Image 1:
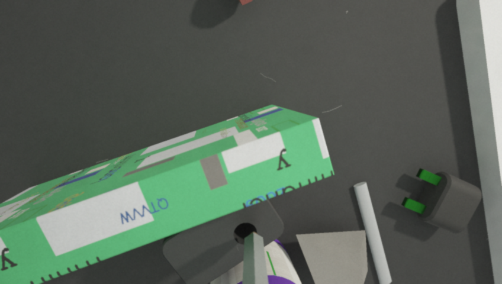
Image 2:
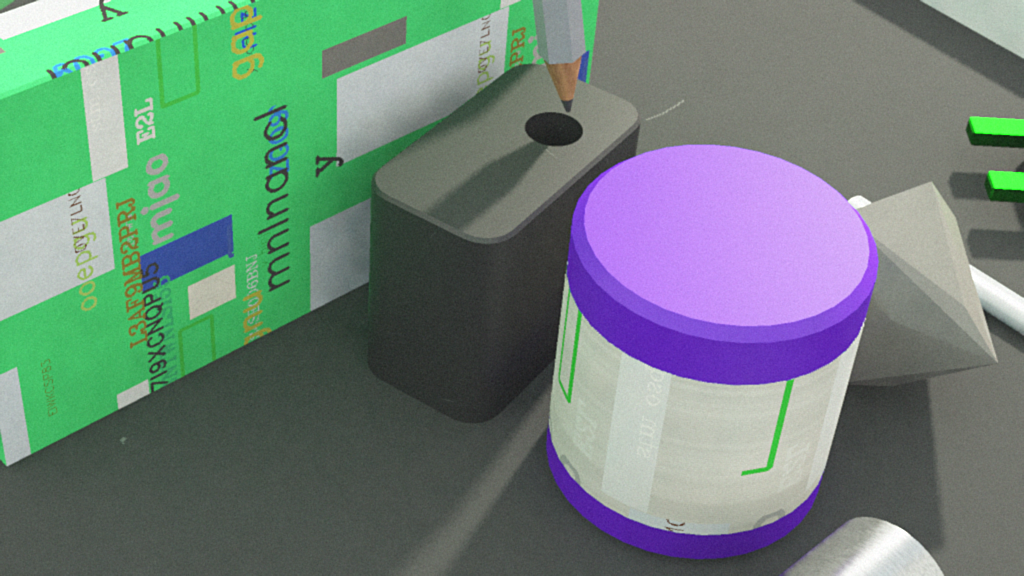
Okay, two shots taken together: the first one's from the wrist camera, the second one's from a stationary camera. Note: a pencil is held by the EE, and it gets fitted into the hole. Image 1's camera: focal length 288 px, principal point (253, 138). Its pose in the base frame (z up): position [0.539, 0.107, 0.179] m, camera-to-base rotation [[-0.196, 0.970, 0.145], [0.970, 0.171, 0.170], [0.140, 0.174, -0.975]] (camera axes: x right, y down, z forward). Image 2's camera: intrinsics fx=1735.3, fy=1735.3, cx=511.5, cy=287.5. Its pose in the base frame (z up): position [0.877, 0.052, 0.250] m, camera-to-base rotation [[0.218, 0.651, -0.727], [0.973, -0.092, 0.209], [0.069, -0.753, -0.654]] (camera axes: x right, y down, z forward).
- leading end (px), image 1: (253, 232)
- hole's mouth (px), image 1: (245, 233)
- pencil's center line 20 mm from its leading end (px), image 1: (254, 249)
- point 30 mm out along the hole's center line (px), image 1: (254, 271)
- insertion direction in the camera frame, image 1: [-0.14, -0.17, 0.97]
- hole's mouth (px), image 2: (553, 129)
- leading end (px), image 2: (568, 111)
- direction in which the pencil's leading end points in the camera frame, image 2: [0.11, 0.80, 0.59]
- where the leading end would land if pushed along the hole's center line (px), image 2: (567, 120)
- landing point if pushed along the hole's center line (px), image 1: (252, 230)
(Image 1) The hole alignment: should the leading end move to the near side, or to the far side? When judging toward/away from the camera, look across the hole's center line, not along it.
far side
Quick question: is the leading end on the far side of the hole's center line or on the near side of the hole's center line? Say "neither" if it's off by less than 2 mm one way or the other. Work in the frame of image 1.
neither
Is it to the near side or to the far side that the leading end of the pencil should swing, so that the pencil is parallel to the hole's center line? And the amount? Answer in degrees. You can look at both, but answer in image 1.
near side, 10.1°
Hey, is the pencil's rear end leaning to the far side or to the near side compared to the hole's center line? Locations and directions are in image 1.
near side
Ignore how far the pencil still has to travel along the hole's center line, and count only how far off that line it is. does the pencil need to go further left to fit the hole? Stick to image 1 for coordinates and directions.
yes
